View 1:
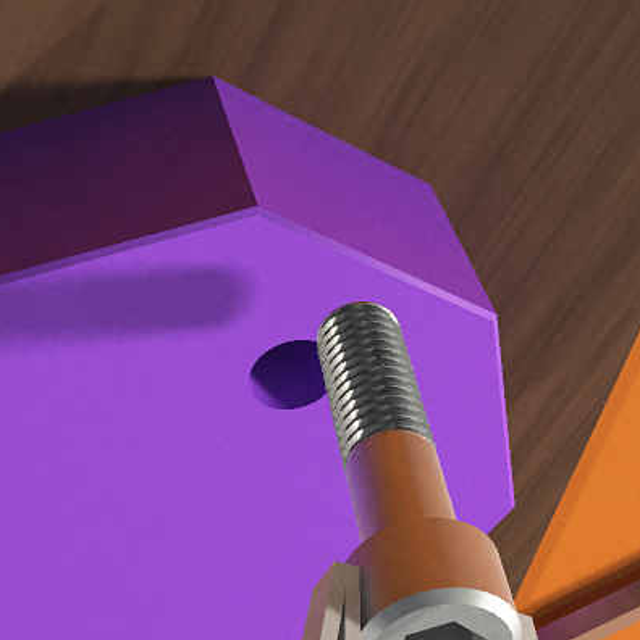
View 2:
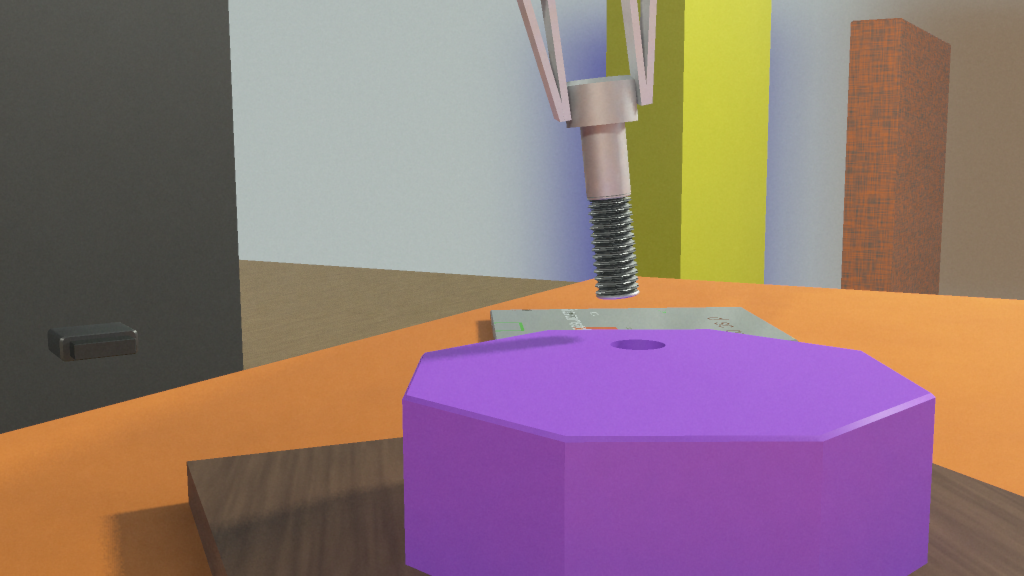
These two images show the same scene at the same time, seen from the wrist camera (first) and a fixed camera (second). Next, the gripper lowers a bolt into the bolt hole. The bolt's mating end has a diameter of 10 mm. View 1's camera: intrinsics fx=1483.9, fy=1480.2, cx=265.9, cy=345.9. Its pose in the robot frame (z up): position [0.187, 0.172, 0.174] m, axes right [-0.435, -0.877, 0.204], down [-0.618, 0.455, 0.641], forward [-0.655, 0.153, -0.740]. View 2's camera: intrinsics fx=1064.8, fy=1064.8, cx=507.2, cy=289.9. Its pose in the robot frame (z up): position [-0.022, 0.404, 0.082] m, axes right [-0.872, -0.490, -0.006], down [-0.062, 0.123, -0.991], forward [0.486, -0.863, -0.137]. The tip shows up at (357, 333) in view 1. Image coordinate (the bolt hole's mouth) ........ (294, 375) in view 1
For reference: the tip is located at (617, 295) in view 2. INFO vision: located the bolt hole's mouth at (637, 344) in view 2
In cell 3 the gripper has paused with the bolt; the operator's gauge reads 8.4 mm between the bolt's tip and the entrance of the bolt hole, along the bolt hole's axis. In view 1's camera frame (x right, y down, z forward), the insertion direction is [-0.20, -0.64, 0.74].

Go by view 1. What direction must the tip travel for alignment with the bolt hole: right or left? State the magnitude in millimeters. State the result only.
8.9 mm left

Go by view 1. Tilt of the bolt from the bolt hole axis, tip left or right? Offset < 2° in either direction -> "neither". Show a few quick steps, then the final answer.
Tip at (357, 333)
30 mm back along its center line: (404, 517)
If it were straight, that would be at (431, 522)
The difference has a component of 23.9 px left
At about 9.99 px/mm, that's 23.9 / 9.99 = 2.4 mm
Its rear end leans asin(2.4 / 30) = 5° that way, so its tip points right
Answer: right

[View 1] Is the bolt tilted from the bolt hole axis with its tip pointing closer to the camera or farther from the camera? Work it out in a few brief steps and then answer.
Tip at (357, 333)
30 mm back along its center line: (404, 517)
If it were straight, that would be at (431, 522)
The difference has a component of 12.1 px closer to the camera
At about 6.41 px/mm, that's 12.1 / 6.41 = 1.9 mm
Its rear end leans asin(1.9 / 30) = 4° that way, so its tip points farther from the camera
Answer: farther

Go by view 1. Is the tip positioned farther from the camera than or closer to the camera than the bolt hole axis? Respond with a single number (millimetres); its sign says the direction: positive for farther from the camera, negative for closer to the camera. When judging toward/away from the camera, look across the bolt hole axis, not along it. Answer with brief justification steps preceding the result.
View 1: tip at (357, 333), bolt hole at (294, 375)
View 2: tip at (617, 295), bolt hole at (637, 344)
Let g be the gap along the axis, d the offset away from view 1's camera, and s the offset to the right in view 1
s ≈ 8.9 mm
In view 1 it looks -2.3 mm out along the axis: 0.69 g + 0.72 d - 0.03 s = -2.3
In view 2 it looks 10.8 mm out along the axis: 0.98 g - 0.1 d + 0.16 s = 10.8
Solving: g = 8.5 mm, d = -10.9 mm
Answer: -10.9
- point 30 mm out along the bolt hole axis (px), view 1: (353, 553)
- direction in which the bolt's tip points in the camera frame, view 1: [-0.11, -0.62, 0.78]
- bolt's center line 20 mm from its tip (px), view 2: (609, 205)
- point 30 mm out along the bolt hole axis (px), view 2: (639, 201)
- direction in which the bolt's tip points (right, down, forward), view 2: [0.11, 0.98, 0.16]
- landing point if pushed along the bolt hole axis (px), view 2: (617, 333)
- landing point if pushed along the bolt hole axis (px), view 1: (339, 288)

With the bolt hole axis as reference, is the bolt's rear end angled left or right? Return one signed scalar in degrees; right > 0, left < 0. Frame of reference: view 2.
-6

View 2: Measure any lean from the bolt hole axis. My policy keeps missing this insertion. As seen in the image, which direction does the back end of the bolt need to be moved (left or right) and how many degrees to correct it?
Right, 6 degrees
